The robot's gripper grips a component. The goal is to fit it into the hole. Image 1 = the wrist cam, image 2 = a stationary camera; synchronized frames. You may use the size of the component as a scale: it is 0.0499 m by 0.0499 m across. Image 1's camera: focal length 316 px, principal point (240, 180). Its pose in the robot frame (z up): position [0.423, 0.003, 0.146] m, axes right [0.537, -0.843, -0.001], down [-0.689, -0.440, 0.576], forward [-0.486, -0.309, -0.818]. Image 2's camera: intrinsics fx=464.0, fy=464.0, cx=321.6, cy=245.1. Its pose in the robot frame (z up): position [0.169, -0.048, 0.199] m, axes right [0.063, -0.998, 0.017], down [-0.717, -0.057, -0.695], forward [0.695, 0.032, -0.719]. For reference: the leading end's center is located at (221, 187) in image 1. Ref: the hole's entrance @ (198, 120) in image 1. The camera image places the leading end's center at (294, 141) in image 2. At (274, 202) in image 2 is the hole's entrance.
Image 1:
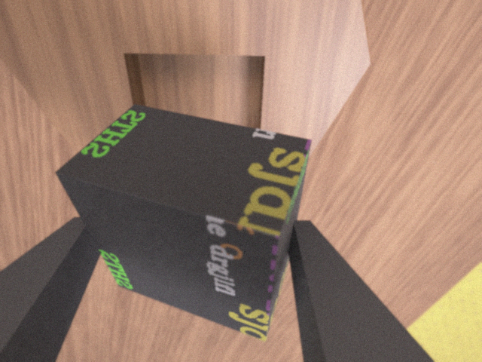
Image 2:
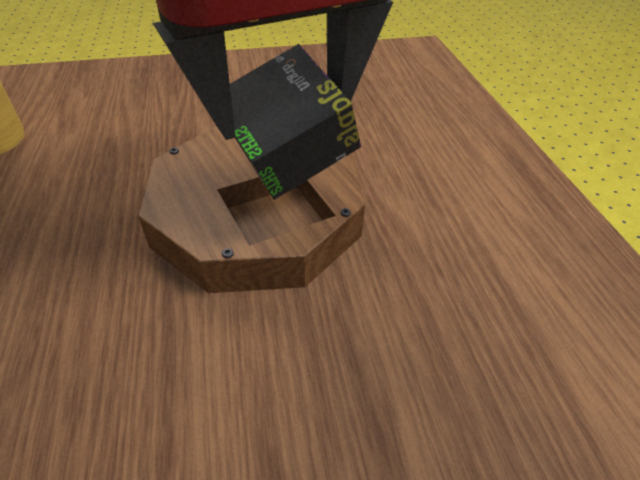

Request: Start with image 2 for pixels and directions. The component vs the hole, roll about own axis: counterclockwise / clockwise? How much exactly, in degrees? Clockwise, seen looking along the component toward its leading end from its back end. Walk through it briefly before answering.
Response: Across its leading end, its midline runs from (252, 167) to (336, 116)
Matched to the hole, that would run from (252, 167) to (336, 116)
So it's rolled about 0°
Answer: 0°
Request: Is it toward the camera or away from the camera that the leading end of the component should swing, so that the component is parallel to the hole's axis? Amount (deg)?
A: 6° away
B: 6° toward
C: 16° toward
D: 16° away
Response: C
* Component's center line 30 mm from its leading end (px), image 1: (175, 267)
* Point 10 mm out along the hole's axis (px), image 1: (195, 131)
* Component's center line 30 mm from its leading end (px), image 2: (277, 99)
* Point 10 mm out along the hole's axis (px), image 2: (273, 188)
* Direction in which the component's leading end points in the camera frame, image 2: [0.21, 0.44, 0.87]
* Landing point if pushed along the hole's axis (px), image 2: (296, 201)
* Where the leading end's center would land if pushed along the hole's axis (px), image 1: (226, 131)
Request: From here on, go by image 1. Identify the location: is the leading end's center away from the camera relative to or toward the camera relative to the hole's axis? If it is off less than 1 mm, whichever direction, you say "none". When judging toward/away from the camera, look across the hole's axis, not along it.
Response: Away
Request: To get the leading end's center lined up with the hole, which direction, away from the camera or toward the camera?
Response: Toward
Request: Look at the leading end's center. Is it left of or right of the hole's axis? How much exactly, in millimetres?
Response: Right, 12.1 mm
